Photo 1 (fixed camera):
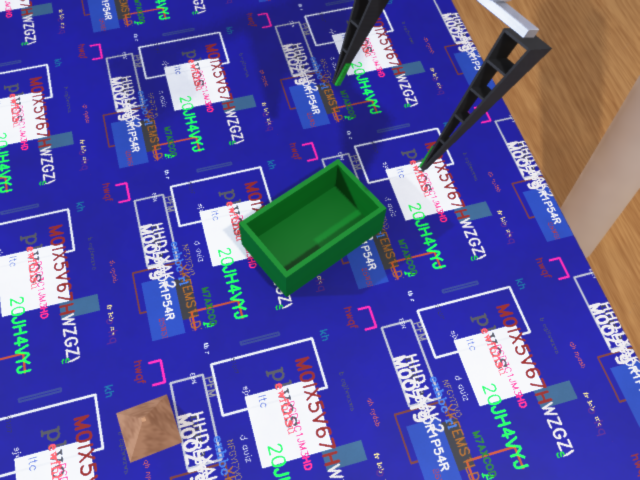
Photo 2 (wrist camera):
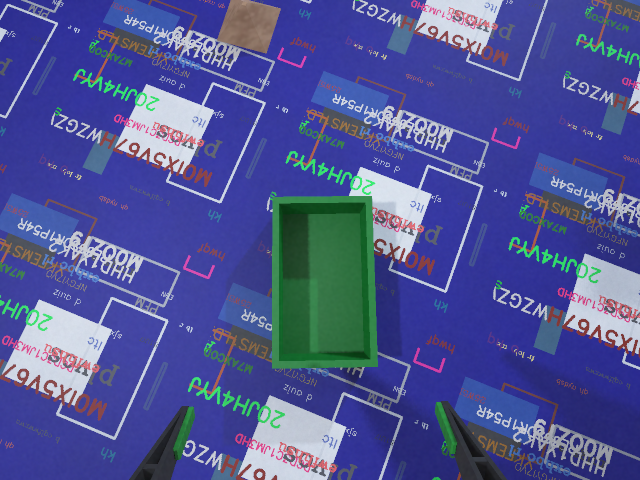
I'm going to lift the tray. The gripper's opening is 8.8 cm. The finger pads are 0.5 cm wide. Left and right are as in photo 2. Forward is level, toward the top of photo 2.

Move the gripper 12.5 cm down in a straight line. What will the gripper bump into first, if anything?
The table
